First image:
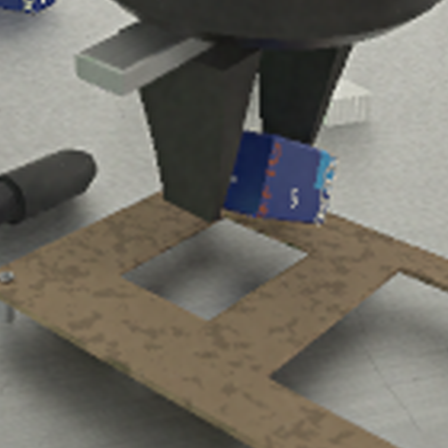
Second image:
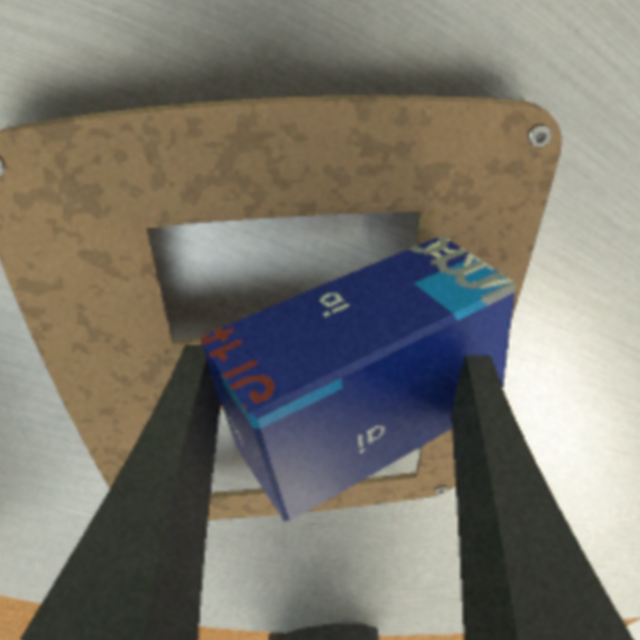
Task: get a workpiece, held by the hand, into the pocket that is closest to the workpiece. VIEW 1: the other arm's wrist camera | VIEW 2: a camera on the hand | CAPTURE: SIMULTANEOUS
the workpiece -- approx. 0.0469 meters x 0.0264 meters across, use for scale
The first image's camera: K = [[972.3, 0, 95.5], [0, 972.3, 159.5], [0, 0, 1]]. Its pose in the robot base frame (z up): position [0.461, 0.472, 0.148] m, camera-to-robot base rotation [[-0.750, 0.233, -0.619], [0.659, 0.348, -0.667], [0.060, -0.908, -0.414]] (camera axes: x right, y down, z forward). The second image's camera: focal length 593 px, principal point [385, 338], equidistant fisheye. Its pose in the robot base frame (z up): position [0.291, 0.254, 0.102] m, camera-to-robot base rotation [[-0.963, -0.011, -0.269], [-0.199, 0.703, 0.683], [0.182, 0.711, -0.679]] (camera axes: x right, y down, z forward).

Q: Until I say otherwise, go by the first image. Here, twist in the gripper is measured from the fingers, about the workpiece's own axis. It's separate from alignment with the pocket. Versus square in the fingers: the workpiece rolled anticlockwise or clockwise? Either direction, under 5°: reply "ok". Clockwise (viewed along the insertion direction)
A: anticlockwise
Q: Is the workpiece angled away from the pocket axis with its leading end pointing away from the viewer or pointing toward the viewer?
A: toward
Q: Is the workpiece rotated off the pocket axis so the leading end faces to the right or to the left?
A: left
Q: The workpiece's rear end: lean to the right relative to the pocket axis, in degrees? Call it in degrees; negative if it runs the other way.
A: +4
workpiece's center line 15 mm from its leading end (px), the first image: [259, 157]
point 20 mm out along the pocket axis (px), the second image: [295, 362]
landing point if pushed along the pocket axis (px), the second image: [327, 291]
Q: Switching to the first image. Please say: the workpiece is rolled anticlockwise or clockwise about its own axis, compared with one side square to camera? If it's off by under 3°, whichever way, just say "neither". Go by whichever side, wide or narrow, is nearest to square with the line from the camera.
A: clockwise
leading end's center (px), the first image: [247, 211]
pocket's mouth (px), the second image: [287, 284]
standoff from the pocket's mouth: 13 mm
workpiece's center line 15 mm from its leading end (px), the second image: [382, 387]
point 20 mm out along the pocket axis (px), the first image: [226, 194]
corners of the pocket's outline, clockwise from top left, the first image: [117, 271], [225, 212], [311, 248], [208, 317]
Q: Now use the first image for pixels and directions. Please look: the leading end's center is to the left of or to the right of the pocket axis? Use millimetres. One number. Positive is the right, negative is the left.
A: +6
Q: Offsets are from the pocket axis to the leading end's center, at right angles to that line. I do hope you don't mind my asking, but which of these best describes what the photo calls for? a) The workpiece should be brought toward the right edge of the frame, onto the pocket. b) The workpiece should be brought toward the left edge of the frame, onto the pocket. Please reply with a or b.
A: b
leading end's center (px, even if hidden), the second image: [335, 339]
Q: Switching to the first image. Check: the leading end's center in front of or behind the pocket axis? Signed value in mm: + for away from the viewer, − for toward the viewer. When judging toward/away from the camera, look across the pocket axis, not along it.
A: +5
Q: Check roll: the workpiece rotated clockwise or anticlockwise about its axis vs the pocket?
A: anticlockwise
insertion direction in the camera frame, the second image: [-0.18, -0.71, 0.68]
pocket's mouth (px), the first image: [217, 259]
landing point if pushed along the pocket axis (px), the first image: [241, 253]
